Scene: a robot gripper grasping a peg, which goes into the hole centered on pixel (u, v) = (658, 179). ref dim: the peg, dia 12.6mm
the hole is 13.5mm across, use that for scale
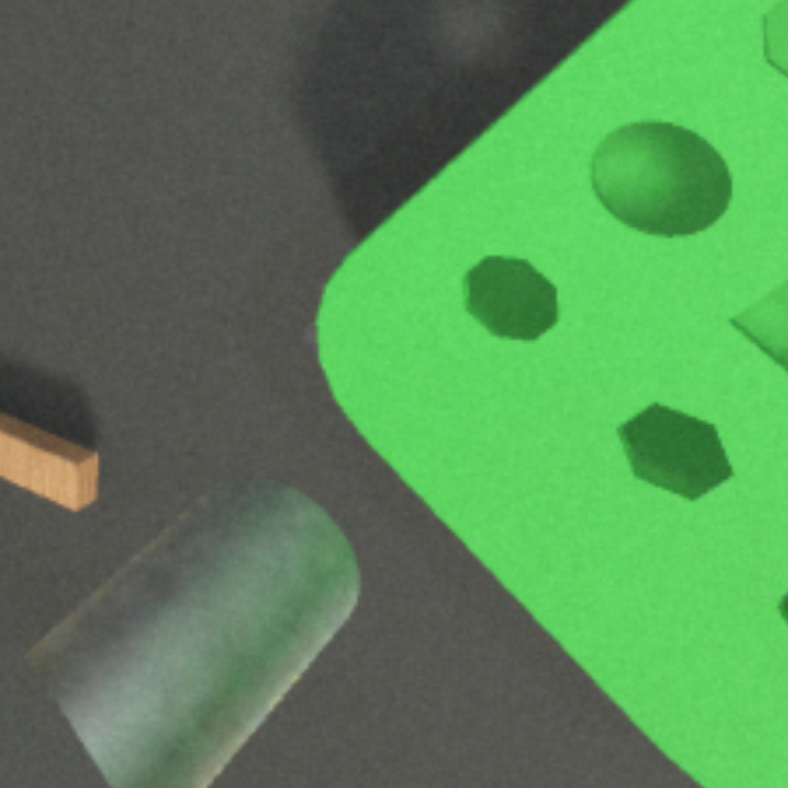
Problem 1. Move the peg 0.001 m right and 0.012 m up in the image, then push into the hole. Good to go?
No. Swing the peg's tail end 4.6° left, pivoting on its leading end. Then make that move, and slide it straight in.
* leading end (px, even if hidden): [278, 550]
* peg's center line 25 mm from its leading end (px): [134, 698]
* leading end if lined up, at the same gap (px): [303, 410]
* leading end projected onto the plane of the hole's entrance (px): [635, 279]
